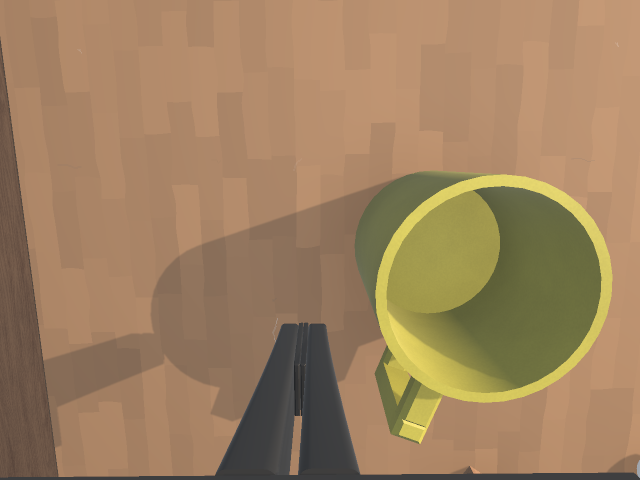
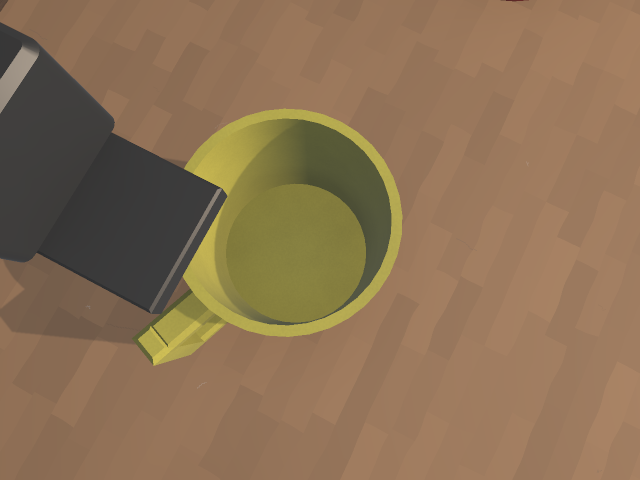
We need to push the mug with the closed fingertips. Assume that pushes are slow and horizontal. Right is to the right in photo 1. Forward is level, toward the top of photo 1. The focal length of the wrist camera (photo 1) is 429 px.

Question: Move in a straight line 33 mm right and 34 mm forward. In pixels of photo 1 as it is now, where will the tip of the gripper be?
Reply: (396, 253)

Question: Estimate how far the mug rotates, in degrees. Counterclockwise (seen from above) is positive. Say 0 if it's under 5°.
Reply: -25

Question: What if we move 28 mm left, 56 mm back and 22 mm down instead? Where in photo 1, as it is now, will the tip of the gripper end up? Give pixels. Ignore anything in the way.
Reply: (242, 442)

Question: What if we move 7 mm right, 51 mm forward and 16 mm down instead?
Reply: (322, 199)

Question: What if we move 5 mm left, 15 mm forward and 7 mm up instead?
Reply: (289, 309)

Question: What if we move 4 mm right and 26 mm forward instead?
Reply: (316, 275)
